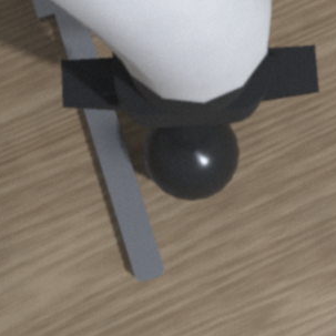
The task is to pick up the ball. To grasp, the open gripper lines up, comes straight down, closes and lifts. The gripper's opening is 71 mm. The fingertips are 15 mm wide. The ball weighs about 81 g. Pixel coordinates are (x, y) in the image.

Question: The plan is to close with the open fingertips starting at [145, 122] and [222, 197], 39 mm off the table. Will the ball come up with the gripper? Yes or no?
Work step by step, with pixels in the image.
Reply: Way in: clear.
The fingers overlap it by 25 mm from their tips.
Width at the pads: 60 mm
Once gripped, the pads press on it about 10° from head-on.
Weight: about 81 g
Center of mass: [191, 152], 7 mm horizontally from the middle of where it's gripped
The pads can hold that.
Answer: Yes
